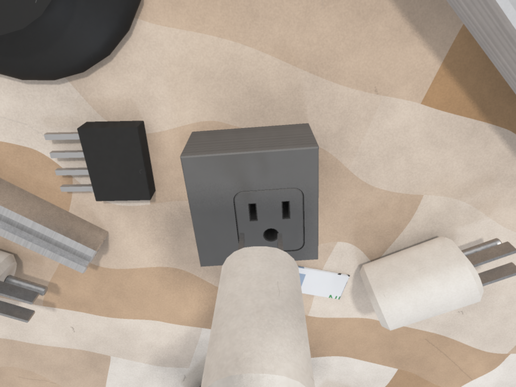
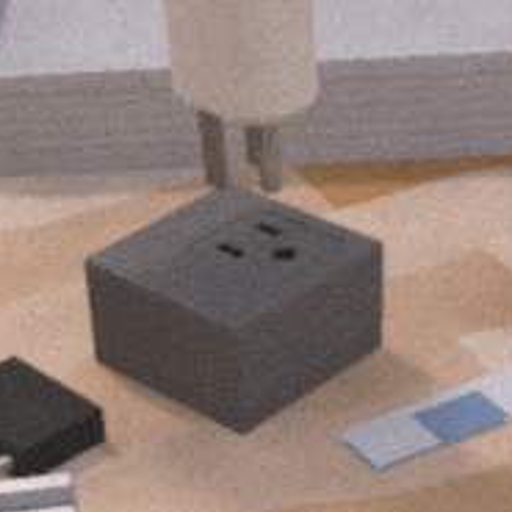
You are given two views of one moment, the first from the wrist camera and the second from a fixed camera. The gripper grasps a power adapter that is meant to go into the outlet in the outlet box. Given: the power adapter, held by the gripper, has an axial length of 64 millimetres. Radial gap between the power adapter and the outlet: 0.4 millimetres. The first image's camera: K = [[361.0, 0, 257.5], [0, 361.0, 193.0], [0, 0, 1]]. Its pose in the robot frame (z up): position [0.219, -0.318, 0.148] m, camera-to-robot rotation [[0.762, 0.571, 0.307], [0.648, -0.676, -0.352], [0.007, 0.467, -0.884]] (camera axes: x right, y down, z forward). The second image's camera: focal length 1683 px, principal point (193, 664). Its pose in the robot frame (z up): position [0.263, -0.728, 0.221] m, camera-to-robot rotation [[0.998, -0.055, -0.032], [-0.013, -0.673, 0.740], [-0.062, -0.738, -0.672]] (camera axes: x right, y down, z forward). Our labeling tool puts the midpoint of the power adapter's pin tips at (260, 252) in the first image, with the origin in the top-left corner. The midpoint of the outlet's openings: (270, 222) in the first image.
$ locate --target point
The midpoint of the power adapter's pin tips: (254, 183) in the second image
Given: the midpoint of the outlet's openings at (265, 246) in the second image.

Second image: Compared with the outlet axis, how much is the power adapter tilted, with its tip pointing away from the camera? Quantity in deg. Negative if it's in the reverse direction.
-1.1
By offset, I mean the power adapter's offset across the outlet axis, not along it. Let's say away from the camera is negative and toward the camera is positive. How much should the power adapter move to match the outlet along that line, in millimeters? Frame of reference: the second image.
-3.5 mm
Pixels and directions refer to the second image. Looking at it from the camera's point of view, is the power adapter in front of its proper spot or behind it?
front
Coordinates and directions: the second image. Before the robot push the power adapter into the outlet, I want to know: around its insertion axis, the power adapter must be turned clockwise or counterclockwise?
Counterclockwise
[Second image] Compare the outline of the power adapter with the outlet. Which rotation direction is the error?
Clockwise
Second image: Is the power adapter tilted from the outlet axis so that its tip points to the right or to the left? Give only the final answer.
Right
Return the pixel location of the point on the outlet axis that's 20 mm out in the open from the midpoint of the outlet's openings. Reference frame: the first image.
(272, 254)
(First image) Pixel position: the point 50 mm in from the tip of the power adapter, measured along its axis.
(258, 380)
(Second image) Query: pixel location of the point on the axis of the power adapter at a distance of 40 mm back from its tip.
(237, 4)
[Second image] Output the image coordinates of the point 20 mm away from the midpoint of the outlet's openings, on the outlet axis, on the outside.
(262, 165)
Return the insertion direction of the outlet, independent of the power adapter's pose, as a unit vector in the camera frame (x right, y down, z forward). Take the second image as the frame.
[0.06, 0.74, 0.67]
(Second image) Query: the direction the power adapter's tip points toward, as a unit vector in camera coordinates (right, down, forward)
[0.11, 0.75, 0.65]
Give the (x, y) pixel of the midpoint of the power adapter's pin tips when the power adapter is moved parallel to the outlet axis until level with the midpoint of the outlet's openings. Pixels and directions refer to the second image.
(256, 254)
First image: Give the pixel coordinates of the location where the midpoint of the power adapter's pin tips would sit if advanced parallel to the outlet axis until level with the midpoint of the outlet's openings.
(260, 225)
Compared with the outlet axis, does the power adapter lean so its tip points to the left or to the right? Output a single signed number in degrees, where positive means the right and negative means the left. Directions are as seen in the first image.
1.2
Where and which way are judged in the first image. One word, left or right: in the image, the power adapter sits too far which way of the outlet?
left
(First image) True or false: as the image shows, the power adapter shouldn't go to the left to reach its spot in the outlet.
True
